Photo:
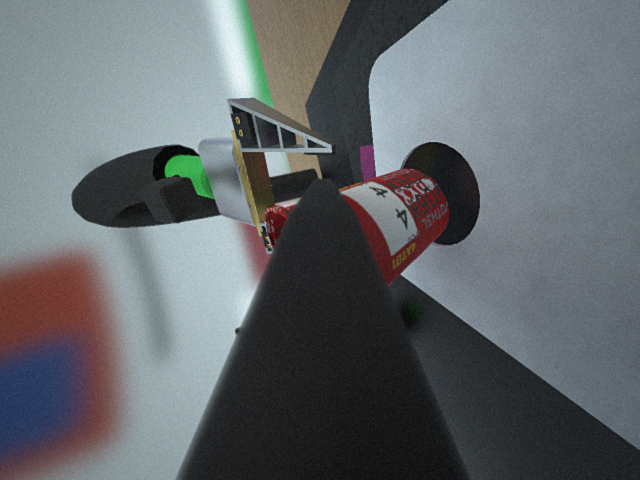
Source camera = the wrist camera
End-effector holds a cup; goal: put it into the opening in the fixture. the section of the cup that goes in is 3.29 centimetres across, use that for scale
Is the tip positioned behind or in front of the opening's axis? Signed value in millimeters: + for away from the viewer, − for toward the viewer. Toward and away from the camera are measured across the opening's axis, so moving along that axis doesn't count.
-1.7
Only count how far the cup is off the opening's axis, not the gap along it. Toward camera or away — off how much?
1.7 mm toward the camera.
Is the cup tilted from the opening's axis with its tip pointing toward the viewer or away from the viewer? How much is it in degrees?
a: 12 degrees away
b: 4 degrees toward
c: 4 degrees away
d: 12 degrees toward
a
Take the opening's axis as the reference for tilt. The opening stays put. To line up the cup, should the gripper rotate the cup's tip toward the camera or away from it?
Rotate the tip 12° toward the camera.
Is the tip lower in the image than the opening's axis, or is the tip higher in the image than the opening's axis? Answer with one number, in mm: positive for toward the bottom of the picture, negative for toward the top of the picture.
1.8
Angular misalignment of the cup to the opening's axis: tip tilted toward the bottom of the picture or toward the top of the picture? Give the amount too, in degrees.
Up, 11 degrees
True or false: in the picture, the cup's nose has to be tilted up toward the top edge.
False
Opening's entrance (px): (429, 196)
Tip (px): (409, 206)
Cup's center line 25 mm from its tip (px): (367, 232)
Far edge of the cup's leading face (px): (384, 215)
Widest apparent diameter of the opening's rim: 106 px
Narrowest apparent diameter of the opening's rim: 80 px
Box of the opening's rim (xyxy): [397, 141, 480, 246]
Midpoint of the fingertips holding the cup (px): (322, 239)
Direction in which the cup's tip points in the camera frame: [0.80, -0.43, 0.41]
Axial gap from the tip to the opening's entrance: 12.6 mm
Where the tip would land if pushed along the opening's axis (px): (433, 199)
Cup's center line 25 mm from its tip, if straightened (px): (357, 222)
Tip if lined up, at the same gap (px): (406, 203)
